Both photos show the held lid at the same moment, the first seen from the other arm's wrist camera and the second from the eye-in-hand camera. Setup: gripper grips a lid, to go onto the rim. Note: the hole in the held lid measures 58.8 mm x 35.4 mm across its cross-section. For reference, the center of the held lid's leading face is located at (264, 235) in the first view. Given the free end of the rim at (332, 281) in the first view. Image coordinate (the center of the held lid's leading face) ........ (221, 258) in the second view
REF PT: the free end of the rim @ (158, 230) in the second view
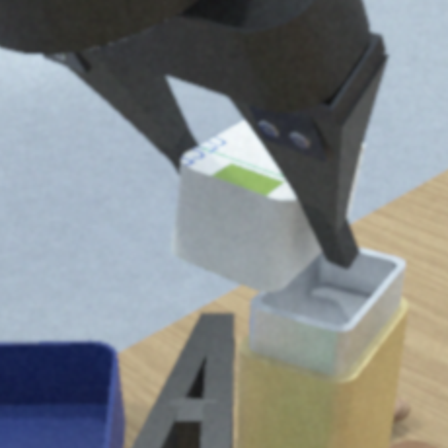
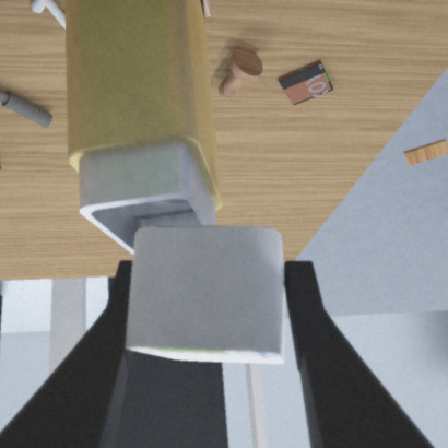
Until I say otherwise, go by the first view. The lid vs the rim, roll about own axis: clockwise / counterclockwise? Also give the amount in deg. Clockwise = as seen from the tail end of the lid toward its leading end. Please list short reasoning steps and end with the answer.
Across its leading end, its midline runs from (213, 215) to (317, 255)
Matched to the rim, that would run from (213, 215) to (317, 256)
So it's rolled about 1° counterclockwise
Final answer: counterclockwise, 1°
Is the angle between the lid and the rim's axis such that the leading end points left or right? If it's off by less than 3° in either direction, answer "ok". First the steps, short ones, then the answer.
Leading end at (264, 235)
20 mm back along its center line: (274, 178)
If it were straight, that would be at (266, 176)
The difference has a component of 7.5 px right
At about 3.27 px/mm, that's 7.5 / 3.27 = 2.3 mm
Its tail end leans asin(2.3 / 20) = 7° that way, so its leading end points left
Final answer: left
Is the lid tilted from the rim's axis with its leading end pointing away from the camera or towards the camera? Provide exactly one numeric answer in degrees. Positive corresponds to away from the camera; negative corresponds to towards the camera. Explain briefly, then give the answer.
If it were straight, the lid would be seen about 65° from end-on
It's seen about 61° from end-on
Its tail end leans 65 - 61 = 4° towards the camera, so its leading end points away from the camera
Final answer: 4
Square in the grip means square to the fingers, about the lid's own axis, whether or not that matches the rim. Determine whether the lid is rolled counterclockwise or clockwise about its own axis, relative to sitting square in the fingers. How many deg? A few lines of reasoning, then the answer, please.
Across its leading end, its midline runs from (213, 215) to (317, 255)
Square in the fingers, that would run from (217, 212) to (313, 259)
So it's rolled about 9° counterclockwise
Final answer: counterclockwise, 9°
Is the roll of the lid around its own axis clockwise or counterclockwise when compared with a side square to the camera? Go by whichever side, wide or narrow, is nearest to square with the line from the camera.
clockwise
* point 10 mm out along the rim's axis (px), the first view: (334, 253)
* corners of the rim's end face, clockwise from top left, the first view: (244, 305), (320, 238), (409, 260), (346, 335)
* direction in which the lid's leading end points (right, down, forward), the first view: [-0.16, 0.88, 0.46]
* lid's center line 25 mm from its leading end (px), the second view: (217, 341)
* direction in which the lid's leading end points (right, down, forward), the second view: [0.04, -0.97, 0.22]
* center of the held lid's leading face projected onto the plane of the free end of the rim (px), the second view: (217, 213)
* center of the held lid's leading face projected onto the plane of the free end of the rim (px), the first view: (262, 275)
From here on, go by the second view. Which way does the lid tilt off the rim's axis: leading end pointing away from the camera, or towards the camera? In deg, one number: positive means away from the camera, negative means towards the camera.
-1
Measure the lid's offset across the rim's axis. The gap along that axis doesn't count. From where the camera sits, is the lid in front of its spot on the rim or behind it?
in front
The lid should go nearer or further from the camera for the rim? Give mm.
Further, 12.1 mm.
